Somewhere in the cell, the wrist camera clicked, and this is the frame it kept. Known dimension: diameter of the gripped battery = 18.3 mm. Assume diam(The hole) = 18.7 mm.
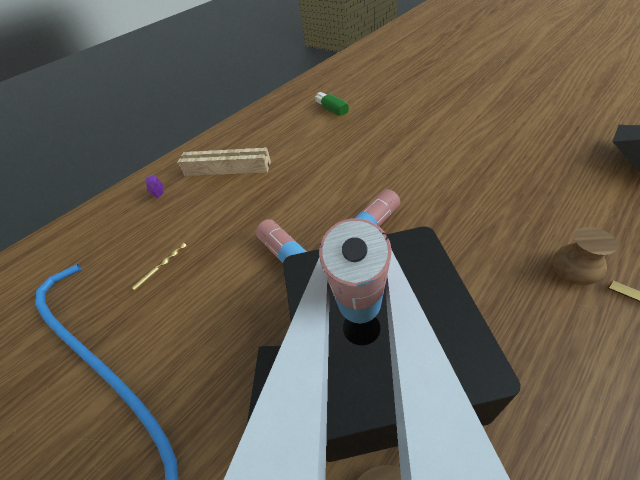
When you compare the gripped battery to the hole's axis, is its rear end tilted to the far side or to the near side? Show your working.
If it were straight, the gripped battery would be seen about 32° from end-on
It's seen about 11° from end-on
Its rear end leans 32 - 11 = 21° to the near side, so its tip points to the far side
Answer: near side
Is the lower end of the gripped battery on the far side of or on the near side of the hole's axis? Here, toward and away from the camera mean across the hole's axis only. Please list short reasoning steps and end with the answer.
Tip at (359, 301), hole at (361, 327)
Gap along the axis ≈ 30.0 mm
Pushed straight in, it lands at (361, 334)
Its miss has a component of 6.5 px to the near side
Scale that way ≈ 1.87 px/mm
Offset = 6.5 / 1.87 = 3.5 mm
Answer: near side
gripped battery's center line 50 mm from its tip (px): (356, 267)
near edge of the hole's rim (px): (362, 345)
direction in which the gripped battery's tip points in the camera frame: [0.12, 0.36, 0.92]
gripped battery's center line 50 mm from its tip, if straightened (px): (353, 218)
